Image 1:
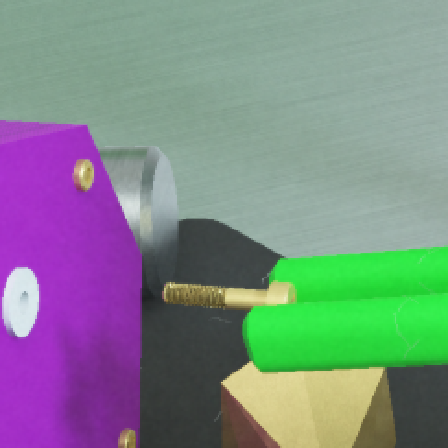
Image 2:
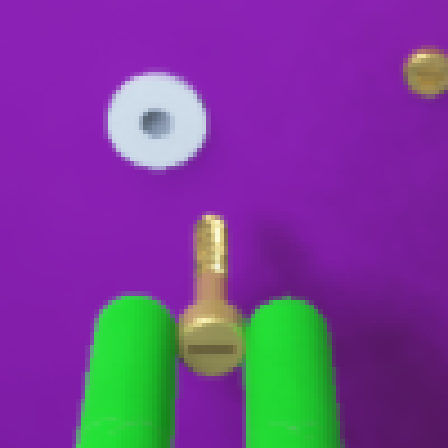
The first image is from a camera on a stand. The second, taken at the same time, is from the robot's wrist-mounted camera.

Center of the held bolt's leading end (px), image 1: x=166, y=292
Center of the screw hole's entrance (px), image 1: x=24, y=302
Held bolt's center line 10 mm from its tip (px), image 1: x=234, y=298
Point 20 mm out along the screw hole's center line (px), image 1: x=156, y=314
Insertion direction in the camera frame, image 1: [-0.94, -0.09, 0.34]
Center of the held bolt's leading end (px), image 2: x=210, y=228
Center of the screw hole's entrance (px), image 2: x=156, y=123
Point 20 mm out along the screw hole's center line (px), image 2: x=148, y=230
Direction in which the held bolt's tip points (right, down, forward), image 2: [0.01, -0.37, 0.93]
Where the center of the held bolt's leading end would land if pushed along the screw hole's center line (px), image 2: x=213, y=124
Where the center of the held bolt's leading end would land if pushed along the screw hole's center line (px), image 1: x=39, y=282
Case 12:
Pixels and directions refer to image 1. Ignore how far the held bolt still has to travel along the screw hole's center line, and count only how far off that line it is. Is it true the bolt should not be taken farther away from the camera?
Yes
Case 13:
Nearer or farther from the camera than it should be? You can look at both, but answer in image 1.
farther
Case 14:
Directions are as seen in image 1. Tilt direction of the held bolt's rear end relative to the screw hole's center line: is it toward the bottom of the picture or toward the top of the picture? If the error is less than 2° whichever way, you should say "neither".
neither
